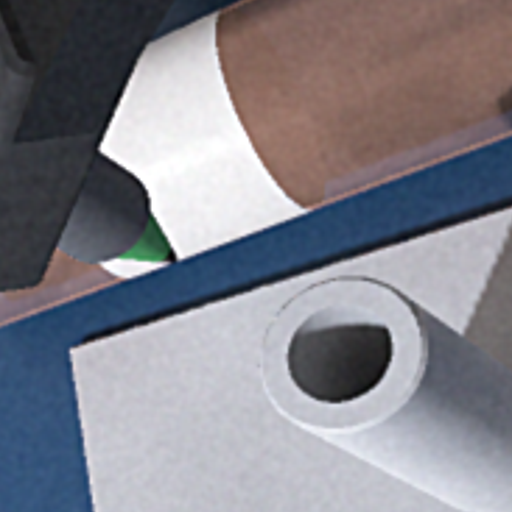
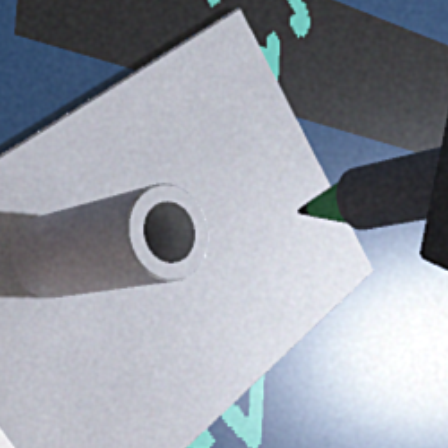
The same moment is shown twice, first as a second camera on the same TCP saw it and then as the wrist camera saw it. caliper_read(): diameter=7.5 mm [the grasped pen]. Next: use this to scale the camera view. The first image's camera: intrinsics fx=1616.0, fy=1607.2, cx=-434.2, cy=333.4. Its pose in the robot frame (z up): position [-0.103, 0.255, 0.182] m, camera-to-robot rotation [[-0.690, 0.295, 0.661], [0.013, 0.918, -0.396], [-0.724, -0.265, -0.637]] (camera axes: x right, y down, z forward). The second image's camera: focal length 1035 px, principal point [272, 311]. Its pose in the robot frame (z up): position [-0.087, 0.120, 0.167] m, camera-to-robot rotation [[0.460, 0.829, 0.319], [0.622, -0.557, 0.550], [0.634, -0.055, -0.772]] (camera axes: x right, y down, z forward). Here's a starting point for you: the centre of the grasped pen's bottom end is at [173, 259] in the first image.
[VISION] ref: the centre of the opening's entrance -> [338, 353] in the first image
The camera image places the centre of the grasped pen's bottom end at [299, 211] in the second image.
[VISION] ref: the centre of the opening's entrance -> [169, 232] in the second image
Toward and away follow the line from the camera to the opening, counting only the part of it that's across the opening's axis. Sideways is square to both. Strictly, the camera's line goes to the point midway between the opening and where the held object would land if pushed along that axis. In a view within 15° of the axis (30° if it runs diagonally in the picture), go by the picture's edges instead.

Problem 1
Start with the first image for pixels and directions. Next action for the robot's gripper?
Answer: It's lined up and straight, so slide it straight in.
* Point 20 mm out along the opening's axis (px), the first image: [235, 290]
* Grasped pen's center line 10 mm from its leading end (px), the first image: [108, 219]
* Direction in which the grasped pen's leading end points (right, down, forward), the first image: [0.72, 0.27, 0.64]
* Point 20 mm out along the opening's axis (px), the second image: [254, 214]
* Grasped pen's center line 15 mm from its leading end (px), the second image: [385, 193]
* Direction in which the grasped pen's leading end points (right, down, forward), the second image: [-0.63, 0.06, 0.77]
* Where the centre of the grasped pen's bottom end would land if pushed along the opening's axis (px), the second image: [171, 236]
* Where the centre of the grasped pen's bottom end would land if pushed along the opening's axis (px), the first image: [330, 353]
